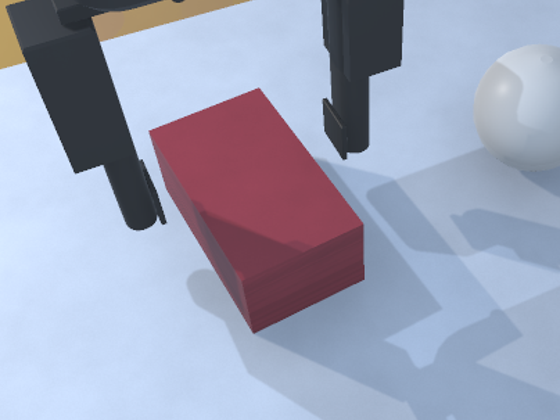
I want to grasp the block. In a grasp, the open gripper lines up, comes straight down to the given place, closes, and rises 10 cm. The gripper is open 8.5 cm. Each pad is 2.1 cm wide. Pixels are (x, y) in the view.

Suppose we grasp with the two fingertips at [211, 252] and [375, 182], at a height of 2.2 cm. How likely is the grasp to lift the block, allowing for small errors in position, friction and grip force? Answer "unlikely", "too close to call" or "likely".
too close to call
